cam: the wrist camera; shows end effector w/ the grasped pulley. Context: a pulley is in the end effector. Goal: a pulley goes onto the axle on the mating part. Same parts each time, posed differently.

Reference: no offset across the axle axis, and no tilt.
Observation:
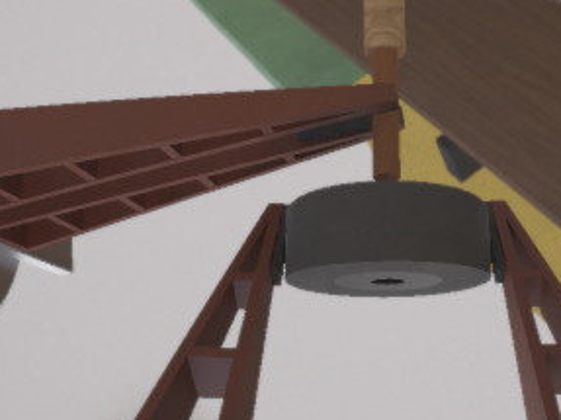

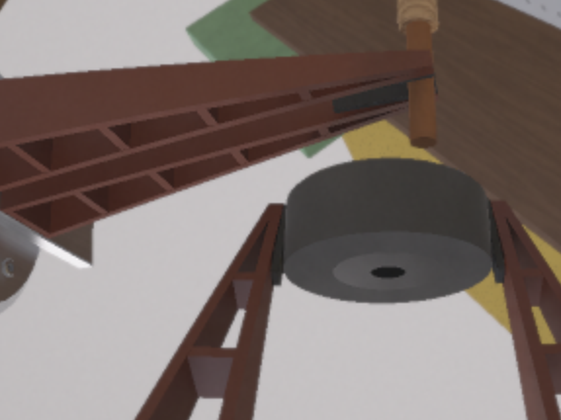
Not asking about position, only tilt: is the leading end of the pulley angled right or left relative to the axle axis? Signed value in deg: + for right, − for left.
0
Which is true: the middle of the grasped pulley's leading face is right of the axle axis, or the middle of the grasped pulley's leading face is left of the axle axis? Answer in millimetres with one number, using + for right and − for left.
-8.2
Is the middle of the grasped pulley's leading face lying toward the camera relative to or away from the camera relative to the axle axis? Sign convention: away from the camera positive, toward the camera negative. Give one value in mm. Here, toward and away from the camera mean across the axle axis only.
1.8

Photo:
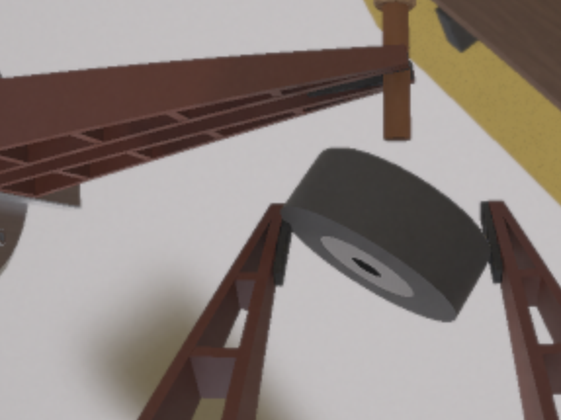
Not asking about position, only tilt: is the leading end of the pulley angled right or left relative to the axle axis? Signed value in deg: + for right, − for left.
31
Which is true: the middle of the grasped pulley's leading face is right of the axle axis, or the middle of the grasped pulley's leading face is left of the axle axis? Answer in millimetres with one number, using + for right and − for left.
1.3

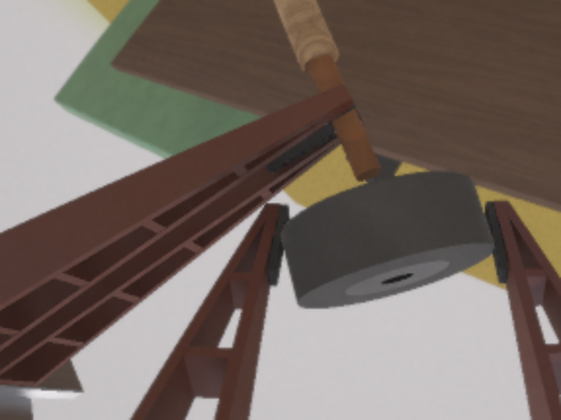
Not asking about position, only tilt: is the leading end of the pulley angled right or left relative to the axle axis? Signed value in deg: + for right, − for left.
7
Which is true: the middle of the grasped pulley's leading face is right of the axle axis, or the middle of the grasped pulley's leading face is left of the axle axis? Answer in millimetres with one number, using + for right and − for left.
-1.3
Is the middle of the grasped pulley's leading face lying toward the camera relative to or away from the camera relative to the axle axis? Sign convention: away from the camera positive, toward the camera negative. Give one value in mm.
-0.3

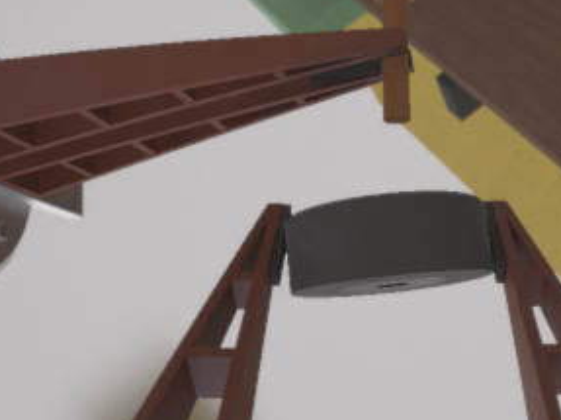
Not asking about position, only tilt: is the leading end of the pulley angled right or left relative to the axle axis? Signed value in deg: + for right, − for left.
-5
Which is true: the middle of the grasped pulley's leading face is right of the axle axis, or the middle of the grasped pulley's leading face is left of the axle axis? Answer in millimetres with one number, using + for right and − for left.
-3.0

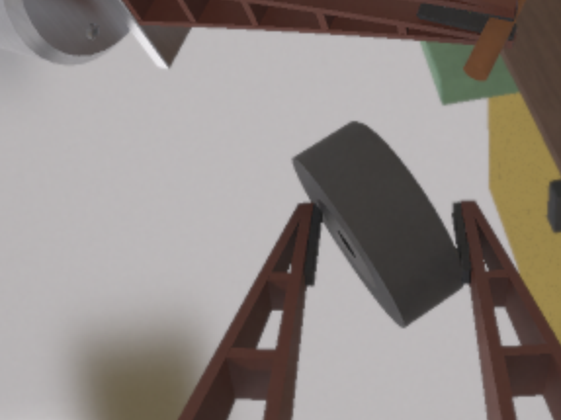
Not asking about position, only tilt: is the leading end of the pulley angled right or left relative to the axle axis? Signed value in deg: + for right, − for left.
28
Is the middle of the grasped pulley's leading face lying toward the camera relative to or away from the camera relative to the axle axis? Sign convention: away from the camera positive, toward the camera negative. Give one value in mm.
2.1

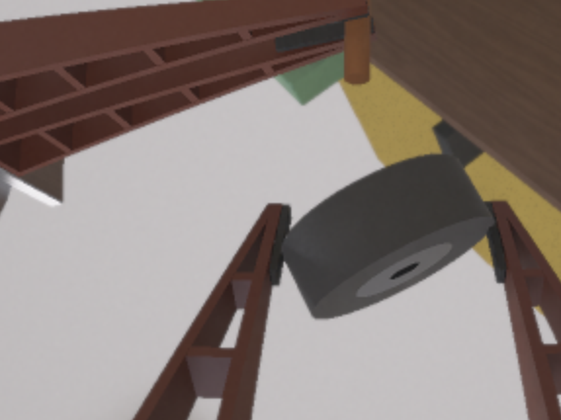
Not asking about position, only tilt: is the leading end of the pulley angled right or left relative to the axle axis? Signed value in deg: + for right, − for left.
-26
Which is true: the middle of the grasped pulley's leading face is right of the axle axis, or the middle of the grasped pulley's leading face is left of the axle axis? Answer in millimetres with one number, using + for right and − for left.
3.0
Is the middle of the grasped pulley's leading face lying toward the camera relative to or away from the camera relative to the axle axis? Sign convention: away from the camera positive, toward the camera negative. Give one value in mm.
0.0

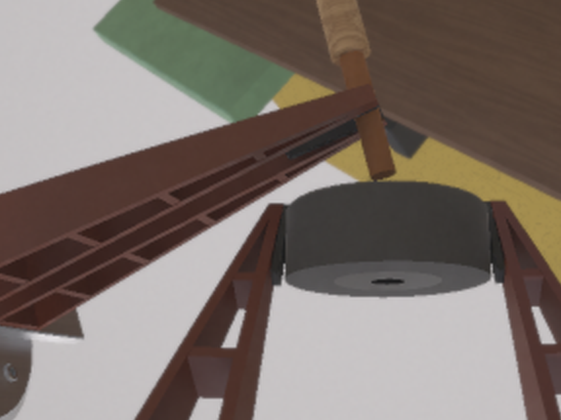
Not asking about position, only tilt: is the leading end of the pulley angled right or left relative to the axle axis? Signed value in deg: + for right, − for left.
14
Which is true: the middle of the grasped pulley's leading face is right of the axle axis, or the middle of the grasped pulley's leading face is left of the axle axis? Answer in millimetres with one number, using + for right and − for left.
-1.2
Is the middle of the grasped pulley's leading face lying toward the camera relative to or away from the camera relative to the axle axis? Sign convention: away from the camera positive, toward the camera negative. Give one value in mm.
-4.2
